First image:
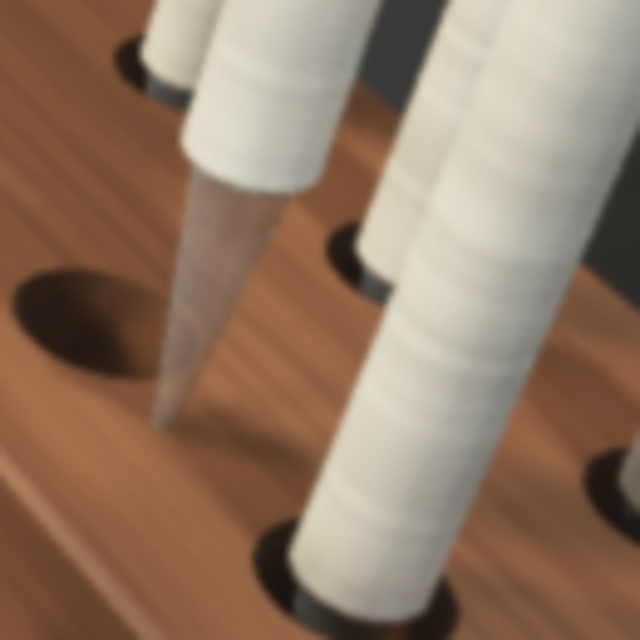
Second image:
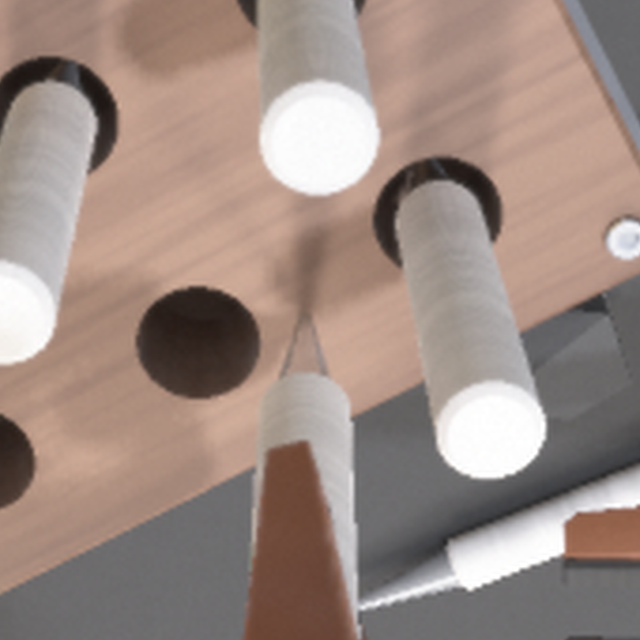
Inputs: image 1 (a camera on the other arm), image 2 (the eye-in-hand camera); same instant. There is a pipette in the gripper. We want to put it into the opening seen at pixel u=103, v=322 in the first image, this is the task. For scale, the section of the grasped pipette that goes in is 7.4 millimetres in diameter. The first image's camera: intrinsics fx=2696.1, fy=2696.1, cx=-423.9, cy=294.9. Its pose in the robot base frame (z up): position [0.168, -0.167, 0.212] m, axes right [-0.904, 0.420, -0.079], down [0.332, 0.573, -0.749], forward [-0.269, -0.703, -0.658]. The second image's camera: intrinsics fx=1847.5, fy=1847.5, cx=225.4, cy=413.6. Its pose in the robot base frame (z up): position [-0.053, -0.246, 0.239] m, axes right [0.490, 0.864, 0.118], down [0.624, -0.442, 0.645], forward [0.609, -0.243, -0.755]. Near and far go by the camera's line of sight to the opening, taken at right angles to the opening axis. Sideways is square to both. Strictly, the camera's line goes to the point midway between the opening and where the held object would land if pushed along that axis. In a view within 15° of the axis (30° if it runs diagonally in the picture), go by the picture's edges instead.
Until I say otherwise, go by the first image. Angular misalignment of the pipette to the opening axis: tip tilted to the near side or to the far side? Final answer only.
Near side

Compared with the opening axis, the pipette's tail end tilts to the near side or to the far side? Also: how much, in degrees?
Far side, 2°

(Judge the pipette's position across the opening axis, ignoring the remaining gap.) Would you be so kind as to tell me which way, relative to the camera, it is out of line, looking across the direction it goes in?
Toward the camera

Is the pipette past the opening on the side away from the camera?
No

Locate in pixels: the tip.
(163, 425)

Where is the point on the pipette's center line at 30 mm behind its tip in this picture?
(276, 77)

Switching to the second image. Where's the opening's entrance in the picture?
(198, 343)

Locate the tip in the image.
(305, 317)

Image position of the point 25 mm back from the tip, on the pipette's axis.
(304, 418)

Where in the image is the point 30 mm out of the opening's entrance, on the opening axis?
(192, 468)

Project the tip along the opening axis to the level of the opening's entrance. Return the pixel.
(305, 316)

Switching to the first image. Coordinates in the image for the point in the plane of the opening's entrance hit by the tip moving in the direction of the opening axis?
(162, 426)

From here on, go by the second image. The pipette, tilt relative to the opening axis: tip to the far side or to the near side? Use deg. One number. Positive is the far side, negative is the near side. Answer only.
0
